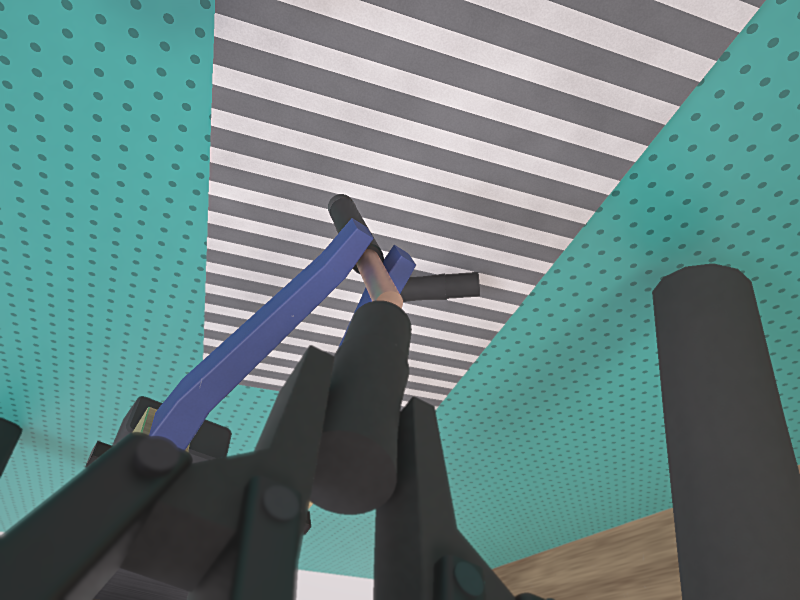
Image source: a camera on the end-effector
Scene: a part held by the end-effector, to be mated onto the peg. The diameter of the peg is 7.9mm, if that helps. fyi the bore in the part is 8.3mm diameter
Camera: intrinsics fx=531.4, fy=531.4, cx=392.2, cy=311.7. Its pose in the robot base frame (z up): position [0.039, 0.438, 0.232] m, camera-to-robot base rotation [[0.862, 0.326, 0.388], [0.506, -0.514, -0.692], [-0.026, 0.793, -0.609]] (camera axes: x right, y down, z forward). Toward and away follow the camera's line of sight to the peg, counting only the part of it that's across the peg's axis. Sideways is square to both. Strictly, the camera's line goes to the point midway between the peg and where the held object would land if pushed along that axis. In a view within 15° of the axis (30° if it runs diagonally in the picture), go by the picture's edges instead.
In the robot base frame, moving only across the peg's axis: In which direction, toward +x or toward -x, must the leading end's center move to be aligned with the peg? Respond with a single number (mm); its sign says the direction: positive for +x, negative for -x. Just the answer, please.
3.4

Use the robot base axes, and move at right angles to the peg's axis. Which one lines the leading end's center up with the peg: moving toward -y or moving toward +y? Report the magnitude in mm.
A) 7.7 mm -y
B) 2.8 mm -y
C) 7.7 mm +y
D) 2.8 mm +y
D

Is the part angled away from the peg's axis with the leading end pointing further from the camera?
Yes

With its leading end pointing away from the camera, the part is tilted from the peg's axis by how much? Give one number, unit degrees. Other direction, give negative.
10

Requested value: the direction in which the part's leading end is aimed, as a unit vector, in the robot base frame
[0.30, -0.38, -0.88]

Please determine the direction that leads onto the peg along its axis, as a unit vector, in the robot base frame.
[0.01, -0.49, -0.87]

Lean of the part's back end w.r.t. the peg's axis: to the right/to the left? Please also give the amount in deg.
Left, 15°

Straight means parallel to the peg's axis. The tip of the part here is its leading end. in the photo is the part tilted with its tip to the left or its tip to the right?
right

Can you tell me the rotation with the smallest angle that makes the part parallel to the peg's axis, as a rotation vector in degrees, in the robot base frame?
[-5, 15, -8]
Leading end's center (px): (381, 328)
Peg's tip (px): (389, 304)
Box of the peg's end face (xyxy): [375, 291, 402, 317]
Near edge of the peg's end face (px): (383, 292)
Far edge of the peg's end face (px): (394, 315)
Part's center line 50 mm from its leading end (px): (349, 452)
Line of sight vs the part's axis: 26°
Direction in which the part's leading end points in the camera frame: [0.09, -0.40, 0.91]
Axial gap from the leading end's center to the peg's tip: 10.9 mm
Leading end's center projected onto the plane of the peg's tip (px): (373, 309)
